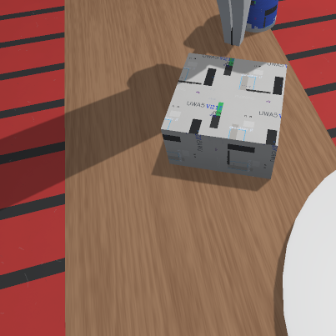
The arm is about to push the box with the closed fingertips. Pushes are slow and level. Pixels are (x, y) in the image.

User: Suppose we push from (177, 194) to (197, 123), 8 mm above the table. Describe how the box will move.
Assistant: It slides, and turns clockwise by about 30° (seen from above).
